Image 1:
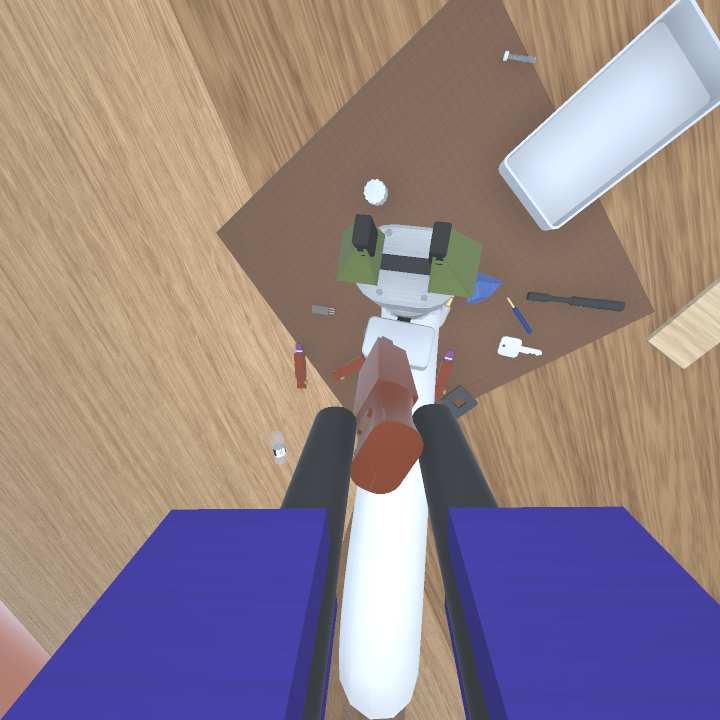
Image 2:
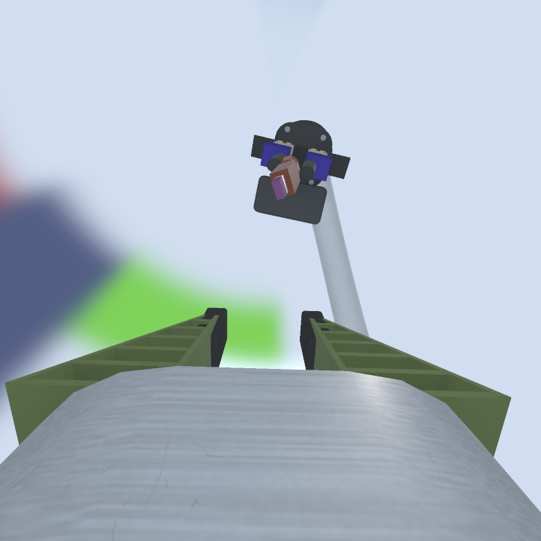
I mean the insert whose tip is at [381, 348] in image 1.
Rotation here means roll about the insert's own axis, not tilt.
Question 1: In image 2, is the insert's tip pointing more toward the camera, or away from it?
Toward
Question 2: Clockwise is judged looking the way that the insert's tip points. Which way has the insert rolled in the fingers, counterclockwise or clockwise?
Clockwise
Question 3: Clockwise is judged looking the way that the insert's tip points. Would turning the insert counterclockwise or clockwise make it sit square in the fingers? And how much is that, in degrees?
30 degrees counterclockwise
